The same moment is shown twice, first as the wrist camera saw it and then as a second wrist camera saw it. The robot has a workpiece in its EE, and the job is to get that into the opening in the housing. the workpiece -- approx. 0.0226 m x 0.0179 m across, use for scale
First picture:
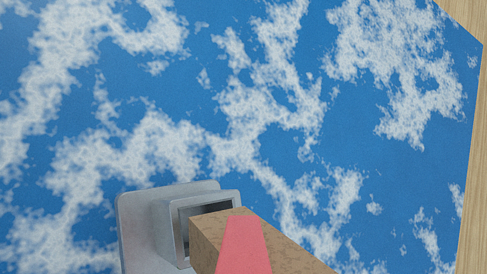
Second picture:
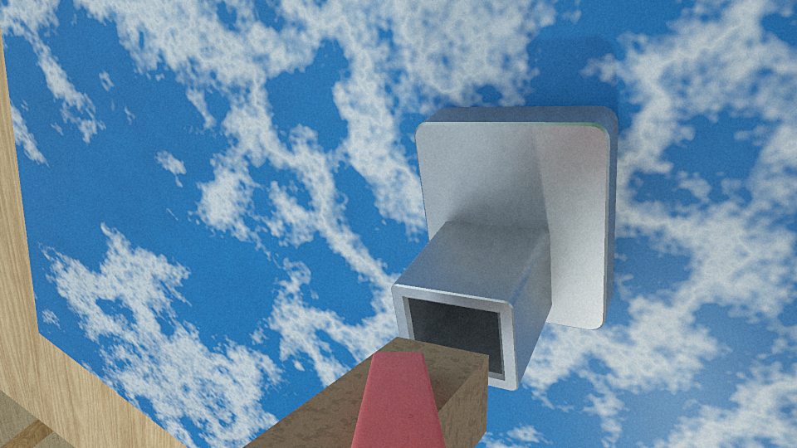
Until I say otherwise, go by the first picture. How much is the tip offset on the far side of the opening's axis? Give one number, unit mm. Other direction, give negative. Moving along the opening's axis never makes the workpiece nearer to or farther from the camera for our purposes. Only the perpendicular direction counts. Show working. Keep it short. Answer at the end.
The first picture: tip at (216, 232), opening at (210, 227)
The second picture: tip at (442, 380), opening at (453, 338)
Let g be the gap along the axis, d the offset away from the first picture's camera, and s the offset downward in the first picture
s ≈ 1.4 mm
In the first picture it looks 2.8 mm out along the axis: 0.37 g + 0.93 d - 0.01 s = 2.8
In the second picture it looks 9.6 mm out along the axis: 0.71 g + 0.06 d - 0.7 s = 9.6
Solving: g = 15.2 mm, d = -3.0 mm
=> -3.0

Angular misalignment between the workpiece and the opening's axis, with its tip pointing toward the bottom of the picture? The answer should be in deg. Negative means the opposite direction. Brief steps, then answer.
Tip at (216, 232)
10 mm back along its center line: (228, 244)
If it were straight, that would be at (227, 235)
The difference has a component of 8.4 px toward the bottom of the picture
At about 2.98 px/mm, that's 8.4 / 2.98 = 2.8 mm
Its back end leans asin(2.8 / 10) = 16° that way, so its tip points toward the top of the picture
=> -16

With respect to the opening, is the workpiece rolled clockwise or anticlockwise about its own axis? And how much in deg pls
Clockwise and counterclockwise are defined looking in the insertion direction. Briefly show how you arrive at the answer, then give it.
Across its tip, its midline runs from (190, 238) to (241, 227)
Matched to the opening, that would run from (190, 238) to (241, 227)
So it's rolled about 0°
=> 0 degrees

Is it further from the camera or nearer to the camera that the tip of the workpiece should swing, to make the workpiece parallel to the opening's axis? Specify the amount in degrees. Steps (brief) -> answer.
Tip at (216, 232)
10 mm back along its center line: (228, 244)
If it were straight, that would be at (227, 235)
The difference has a component of 3.3 px further from the camera
At about 2.58 px/mm, that's 3.3 / 2.58 = 1.3 mm
Its back end leans asin(1.3 / 10) = 7° that way, so its tip points nearer to the camera
=> further, 7 degrees
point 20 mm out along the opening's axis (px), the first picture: (230, 232)
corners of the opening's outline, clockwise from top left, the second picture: (406, 299), (496, 314), (501, 377), (415, 358)
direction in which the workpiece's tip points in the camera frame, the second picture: [0.47, -0.16, 0.87]
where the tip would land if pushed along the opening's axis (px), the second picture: (465, 340)
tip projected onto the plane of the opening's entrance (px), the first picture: (203, 229)

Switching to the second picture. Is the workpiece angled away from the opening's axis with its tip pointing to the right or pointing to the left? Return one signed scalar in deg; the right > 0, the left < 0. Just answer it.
+8

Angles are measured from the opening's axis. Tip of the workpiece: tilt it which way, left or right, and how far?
8° to the left
